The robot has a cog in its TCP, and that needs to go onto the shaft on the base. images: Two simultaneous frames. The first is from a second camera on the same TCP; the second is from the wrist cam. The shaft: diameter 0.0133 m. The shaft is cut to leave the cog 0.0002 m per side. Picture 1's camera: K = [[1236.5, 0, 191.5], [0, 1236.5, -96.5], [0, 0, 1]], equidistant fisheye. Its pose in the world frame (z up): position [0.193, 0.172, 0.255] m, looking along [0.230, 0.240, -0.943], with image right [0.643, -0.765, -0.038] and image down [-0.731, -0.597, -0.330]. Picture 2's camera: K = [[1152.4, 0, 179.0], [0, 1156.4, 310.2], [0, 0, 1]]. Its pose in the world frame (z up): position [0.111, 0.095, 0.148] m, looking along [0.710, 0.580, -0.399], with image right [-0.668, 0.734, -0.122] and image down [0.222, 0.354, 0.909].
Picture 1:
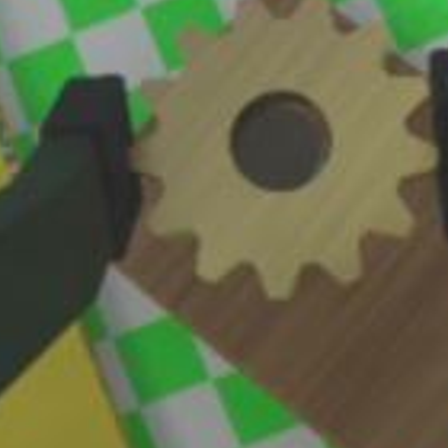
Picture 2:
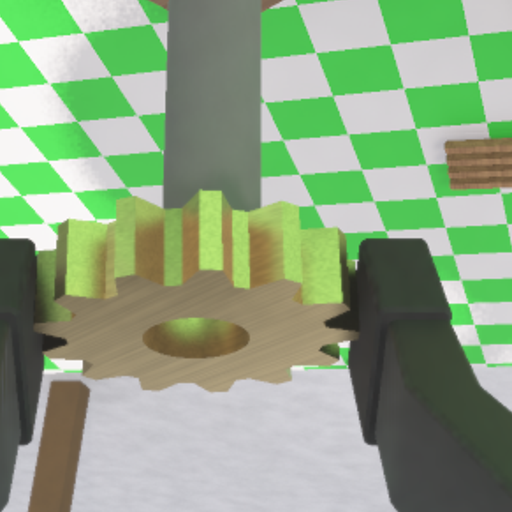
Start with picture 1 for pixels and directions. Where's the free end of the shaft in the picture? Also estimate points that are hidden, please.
[275, 150]
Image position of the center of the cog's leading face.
[287, 151]
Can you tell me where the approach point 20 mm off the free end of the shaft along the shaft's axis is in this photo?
[263, 116]
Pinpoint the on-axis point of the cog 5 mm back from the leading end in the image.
[283, 146]
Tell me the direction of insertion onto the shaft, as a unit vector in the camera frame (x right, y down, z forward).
[0.14, 0.41, 0.90]
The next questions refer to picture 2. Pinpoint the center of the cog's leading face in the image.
[195, 268]
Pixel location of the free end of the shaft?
[211, 233]
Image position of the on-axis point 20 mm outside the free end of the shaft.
[209, 378]
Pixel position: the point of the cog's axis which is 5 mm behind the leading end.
[195, 303]
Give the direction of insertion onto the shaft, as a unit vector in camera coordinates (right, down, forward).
[0.02, -0.95, 0.32]
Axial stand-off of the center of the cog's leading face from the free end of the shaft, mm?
5.6 mm
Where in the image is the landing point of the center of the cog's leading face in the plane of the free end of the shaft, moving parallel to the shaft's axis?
[196, 228]
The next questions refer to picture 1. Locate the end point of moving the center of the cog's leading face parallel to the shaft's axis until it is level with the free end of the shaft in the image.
[289, 159]
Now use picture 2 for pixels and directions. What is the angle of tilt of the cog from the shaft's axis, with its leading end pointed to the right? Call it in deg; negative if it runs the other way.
-1
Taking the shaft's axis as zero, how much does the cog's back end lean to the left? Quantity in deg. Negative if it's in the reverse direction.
-1
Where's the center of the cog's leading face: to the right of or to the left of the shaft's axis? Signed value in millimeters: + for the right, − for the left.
-2.0
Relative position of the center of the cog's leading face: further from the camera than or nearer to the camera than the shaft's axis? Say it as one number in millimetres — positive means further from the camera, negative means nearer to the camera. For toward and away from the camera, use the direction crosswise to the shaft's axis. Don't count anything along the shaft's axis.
-1.6
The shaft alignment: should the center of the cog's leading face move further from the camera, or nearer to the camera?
Further
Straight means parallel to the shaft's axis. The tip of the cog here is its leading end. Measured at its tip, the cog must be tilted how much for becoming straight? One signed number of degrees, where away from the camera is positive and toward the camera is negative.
-5°
